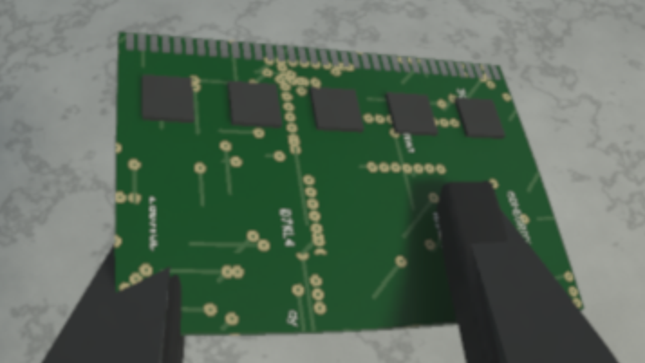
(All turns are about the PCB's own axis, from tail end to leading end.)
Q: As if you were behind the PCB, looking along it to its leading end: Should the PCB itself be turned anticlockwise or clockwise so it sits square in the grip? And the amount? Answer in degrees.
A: Anticlockwise, 14°
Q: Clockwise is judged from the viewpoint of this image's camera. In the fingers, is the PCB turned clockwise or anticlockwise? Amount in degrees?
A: Clockwise, 14°
